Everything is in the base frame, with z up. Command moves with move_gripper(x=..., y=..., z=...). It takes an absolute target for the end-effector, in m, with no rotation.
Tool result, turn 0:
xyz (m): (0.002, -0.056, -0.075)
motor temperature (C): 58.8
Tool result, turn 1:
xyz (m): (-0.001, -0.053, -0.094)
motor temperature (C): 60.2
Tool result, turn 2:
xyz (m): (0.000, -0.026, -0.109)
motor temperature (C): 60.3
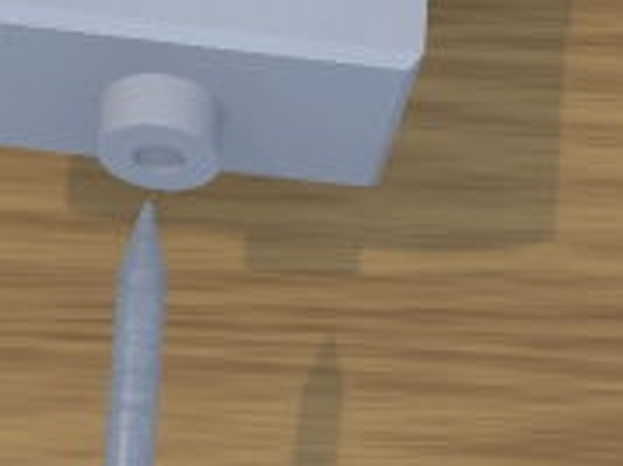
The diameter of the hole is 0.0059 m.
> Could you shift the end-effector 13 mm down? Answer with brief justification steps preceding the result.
Now at (0.000, -0.026, -0.109)
Move by (0.000, 0.000, -0.013)
x: 0.000 + 0.000 = 0.000
y: -0.026 + 0.000 = -0.026
z: -0.109 - 0.013 = -0.122
Final answer: move_gripper(x=0.000, y=-0.026, z=-0.122)

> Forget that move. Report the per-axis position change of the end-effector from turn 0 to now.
(-0.002, 0.030, -0.034)
